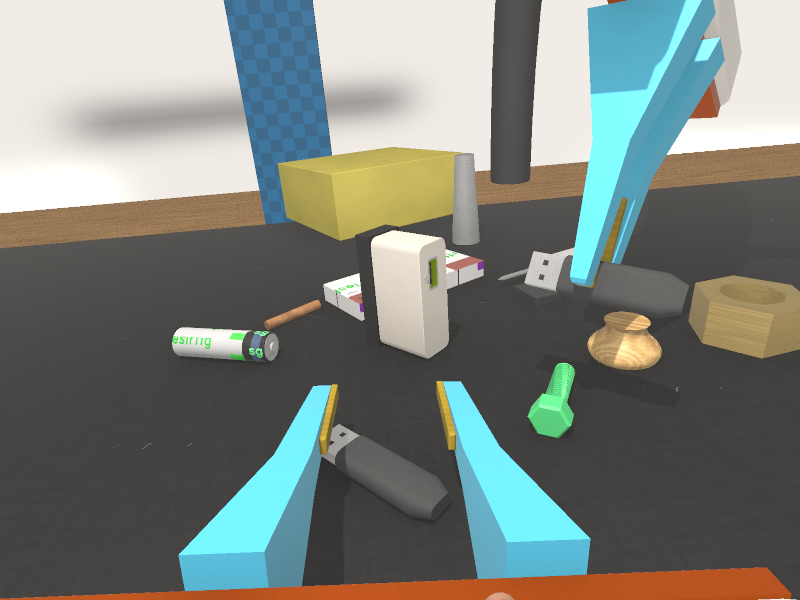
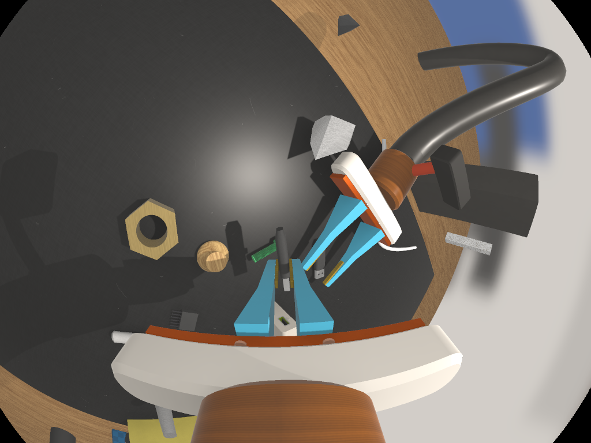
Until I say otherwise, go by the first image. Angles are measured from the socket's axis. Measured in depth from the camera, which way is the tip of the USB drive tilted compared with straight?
Toward the camera
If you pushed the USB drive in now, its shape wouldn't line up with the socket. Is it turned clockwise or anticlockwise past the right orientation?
It's turned clockwise past it.
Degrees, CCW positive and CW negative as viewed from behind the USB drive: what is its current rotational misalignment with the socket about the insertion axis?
-30°
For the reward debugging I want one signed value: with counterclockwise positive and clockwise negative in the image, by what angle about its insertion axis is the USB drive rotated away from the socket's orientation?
-30°
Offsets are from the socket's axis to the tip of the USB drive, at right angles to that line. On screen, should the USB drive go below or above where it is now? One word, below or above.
below
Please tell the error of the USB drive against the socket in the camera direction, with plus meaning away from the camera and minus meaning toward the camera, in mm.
-4.2 mm
